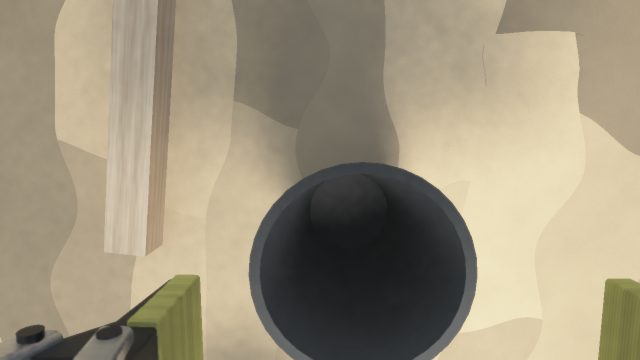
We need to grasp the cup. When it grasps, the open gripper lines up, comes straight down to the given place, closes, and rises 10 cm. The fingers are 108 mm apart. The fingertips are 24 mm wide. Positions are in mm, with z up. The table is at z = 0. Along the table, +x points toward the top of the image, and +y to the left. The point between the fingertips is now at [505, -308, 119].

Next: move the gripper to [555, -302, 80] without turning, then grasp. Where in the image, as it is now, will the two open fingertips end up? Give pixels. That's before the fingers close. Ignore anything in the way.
[213, 134] and [519, 134]

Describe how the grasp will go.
It slips out as the fingers close.

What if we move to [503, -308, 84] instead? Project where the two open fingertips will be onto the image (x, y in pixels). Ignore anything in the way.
[233, 281] and [534, 284]

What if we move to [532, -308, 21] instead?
[261, 179] and [475, 180]
